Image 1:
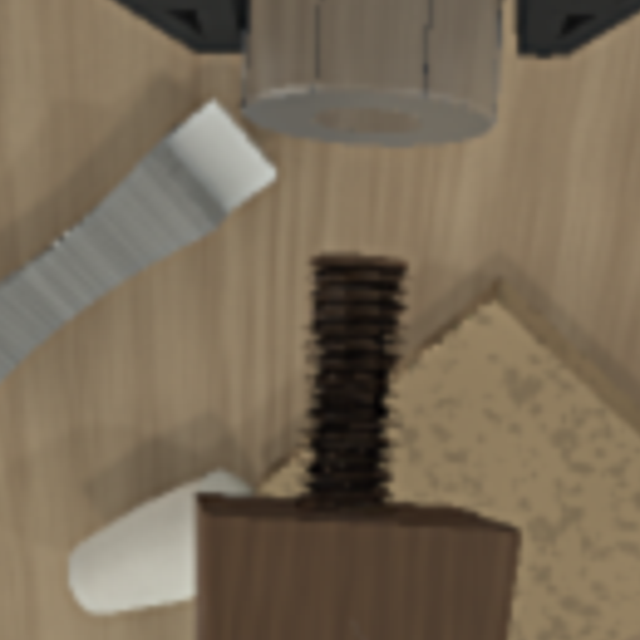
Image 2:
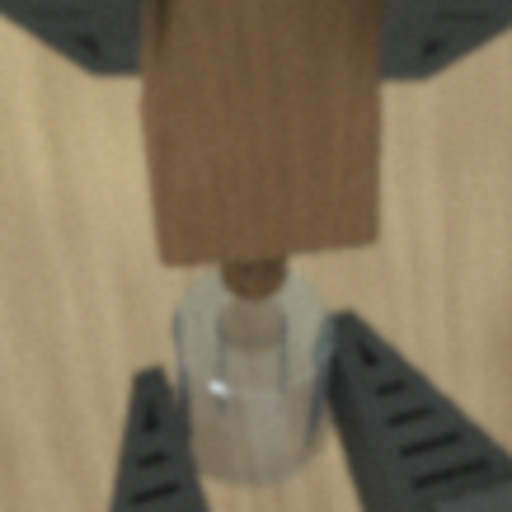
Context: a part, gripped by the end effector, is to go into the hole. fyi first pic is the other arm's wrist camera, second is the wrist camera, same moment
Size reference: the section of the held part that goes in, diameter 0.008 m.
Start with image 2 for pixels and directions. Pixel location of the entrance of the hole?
[252, 324]

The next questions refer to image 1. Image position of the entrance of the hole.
[367, 121]

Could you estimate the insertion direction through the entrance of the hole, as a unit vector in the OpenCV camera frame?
[0.06, -1.00, 0.07]

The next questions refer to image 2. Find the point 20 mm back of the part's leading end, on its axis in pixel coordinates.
[255, 164]

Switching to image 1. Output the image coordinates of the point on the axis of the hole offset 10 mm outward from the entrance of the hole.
[360, 250]

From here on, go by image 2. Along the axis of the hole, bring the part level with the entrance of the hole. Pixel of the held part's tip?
[252, 324]

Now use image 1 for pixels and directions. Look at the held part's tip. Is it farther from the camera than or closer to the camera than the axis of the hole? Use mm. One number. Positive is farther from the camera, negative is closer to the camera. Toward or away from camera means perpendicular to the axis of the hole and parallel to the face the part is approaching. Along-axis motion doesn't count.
0.0

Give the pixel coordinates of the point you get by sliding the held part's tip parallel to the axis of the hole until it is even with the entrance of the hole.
[367, 121]

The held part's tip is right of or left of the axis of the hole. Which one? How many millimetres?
0.0 mm

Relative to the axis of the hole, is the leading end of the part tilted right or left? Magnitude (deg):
0°

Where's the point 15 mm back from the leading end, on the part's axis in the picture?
[347, 457]

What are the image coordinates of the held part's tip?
[359, 260]

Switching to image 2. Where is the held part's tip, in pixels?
[253, 275]

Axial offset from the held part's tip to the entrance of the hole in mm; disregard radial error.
10.8 mm
